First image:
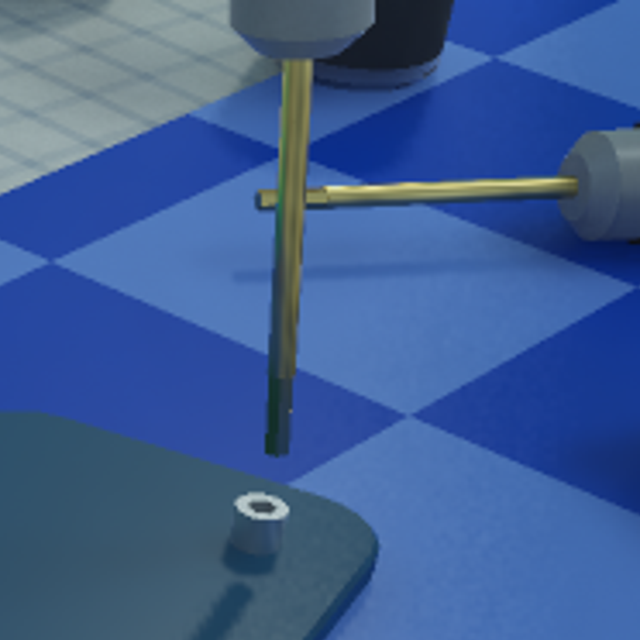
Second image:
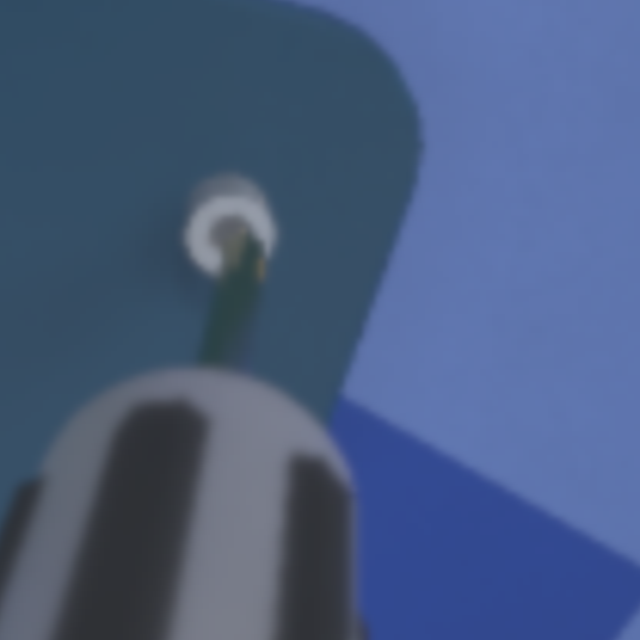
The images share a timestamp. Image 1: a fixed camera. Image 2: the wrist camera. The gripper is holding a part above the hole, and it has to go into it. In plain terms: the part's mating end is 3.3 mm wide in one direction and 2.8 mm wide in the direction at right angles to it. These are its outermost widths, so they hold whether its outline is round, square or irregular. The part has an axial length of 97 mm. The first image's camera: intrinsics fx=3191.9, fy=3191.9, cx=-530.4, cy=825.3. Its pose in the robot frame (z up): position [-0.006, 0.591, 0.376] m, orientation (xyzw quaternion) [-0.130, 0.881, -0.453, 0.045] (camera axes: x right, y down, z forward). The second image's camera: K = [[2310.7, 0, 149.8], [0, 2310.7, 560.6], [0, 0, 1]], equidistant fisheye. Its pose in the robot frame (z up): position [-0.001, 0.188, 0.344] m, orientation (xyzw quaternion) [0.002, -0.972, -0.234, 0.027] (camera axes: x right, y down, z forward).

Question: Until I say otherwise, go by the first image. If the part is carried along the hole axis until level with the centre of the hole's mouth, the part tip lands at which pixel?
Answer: (266, 502)
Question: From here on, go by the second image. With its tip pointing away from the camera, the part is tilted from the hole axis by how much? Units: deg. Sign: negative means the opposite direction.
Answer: 6.5
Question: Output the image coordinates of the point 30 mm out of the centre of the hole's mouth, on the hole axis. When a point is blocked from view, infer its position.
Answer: (271, 397)
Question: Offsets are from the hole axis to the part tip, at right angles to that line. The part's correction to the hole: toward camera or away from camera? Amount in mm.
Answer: Away from camera, 1.0 mm.
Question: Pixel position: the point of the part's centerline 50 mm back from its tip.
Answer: (197, 509)
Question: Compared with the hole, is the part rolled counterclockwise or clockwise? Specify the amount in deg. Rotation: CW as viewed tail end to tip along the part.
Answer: Can't tell exactly from this view: somewhere between 3.0° counterclockwise and 37.0° counterclockwise. A closer look or another angle would help.
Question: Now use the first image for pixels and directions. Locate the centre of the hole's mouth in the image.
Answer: (262, 506)
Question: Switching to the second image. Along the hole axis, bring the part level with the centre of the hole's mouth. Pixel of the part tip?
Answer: (236, 220)
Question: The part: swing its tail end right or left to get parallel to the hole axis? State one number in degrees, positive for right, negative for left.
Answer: 6.4
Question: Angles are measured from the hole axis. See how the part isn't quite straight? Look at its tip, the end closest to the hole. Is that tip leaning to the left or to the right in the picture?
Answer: Right
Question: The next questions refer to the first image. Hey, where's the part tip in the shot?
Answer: (277, 452)
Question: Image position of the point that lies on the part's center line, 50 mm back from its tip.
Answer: (299, 37)
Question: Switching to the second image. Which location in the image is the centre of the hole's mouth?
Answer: (230, 236)
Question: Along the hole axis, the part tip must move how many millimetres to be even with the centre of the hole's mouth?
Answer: 6.9 mm
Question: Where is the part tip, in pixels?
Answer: (245, 252)
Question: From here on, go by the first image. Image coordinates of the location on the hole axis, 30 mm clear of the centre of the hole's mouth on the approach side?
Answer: (310, 279)
